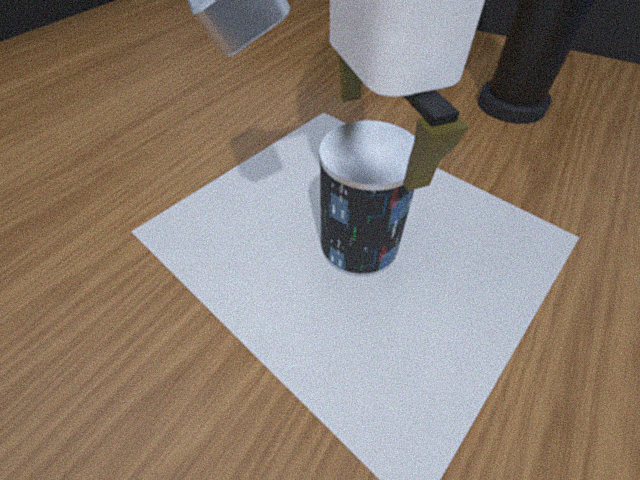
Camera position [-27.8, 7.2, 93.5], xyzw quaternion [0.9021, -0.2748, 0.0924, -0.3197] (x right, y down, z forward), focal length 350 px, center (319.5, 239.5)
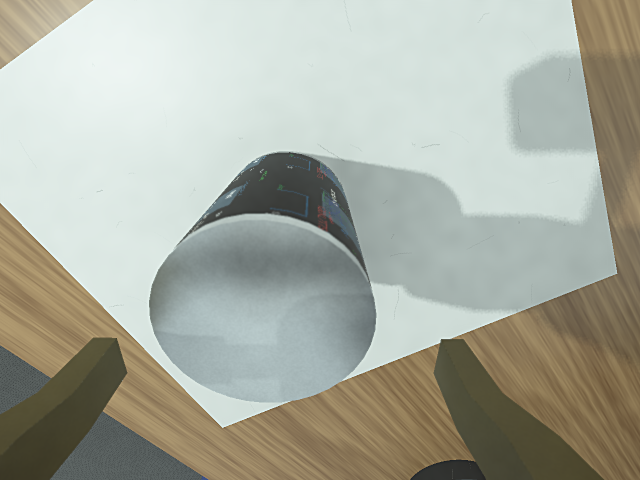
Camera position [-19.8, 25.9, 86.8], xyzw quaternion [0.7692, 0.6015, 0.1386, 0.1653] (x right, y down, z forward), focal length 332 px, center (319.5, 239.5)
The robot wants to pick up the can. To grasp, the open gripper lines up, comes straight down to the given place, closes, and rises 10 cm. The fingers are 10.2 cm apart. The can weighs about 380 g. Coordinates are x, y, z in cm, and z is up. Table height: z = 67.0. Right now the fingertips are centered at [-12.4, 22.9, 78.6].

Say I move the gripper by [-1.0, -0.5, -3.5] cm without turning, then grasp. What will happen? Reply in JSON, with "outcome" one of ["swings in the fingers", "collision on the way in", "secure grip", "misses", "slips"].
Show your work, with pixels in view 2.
Open fingertips: [145, 276] and [394, 278]
Their height above the table: 8.0 cm
Way in: clear.
The fingers overlap it by 3.0 cm from their tips.
Width at the pads: 7.3 cm
Once gripped, the pads press on it head-on.
Weight: about 380 g
Center of mass: [280, 249], 0.1 cm horizontally from the middle of where it's gripped
The pads can hold that.
Answer: {"outcome": "secure grip"}
